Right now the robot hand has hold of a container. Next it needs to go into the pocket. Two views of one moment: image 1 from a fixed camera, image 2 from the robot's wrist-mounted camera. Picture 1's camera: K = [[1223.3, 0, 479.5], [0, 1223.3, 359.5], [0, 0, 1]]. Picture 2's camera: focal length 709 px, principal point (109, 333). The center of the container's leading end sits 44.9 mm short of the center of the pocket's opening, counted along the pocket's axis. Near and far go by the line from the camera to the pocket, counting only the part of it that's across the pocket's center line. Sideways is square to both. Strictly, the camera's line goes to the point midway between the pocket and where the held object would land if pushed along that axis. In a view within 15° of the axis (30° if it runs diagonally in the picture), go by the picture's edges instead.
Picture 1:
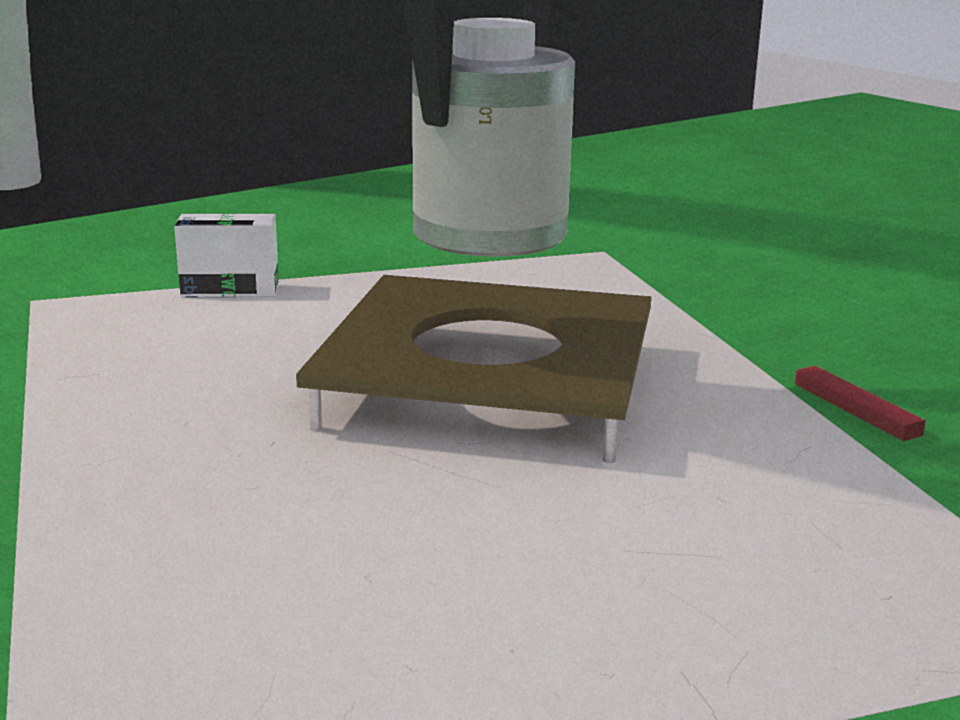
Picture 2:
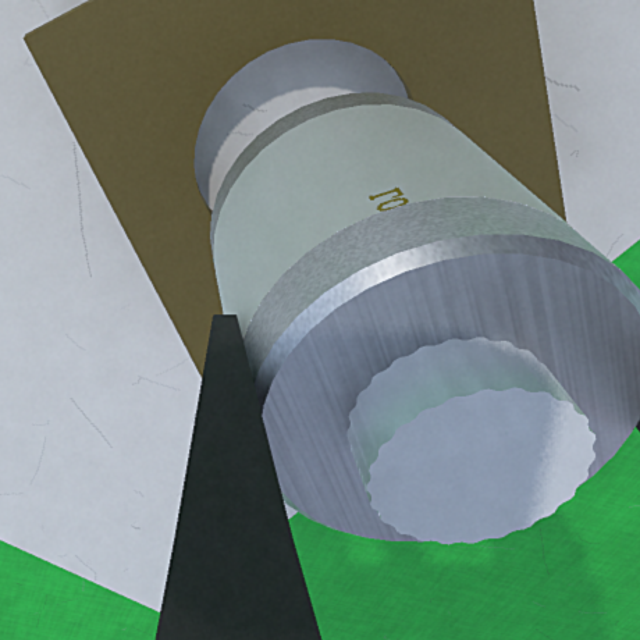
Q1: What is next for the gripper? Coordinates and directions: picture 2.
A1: It's lined up and straight, so slide it straight in.
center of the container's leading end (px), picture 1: (490, 234)
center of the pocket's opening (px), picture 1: (487, 334)
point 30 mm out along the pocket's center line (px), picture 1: (488, 268)
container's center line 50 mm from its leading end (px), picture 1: (492, 114)
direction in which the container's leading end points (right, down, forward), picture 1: [-0.02, 0.92, 0.38]
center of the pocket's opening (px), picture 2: (304, 155)
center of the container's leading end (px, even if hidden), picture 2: (339, 221)
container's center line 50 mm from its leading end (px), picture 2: (403, 336)
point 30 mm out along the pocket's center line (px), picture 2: (326, 196)
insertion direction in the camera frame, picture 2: [0.03, -0.56, 0.83]
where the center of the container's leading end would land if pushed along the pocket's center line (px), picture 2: (304, 156)
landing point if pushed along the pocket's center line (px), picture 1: (488, 335)
